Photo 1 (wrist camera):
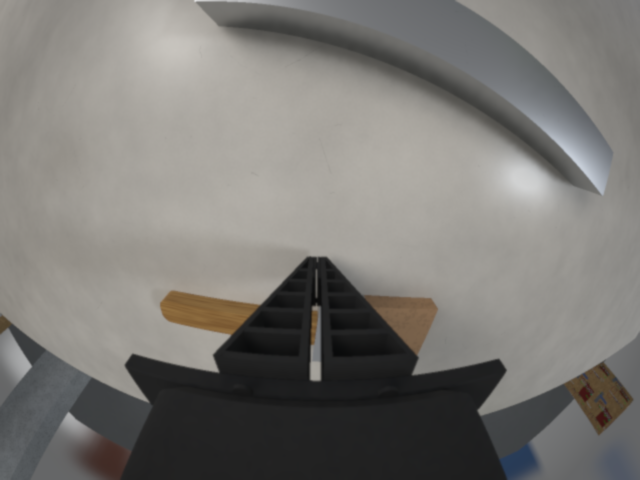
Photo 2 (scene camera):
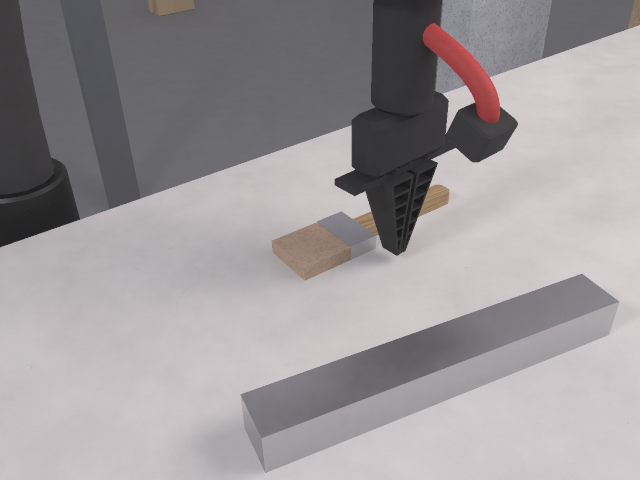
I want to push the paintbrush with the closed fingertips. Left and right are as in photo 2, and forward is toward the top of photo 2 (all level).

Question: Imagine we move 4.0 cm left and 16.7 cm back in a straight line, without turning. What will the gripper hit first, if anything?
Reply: The steel bar
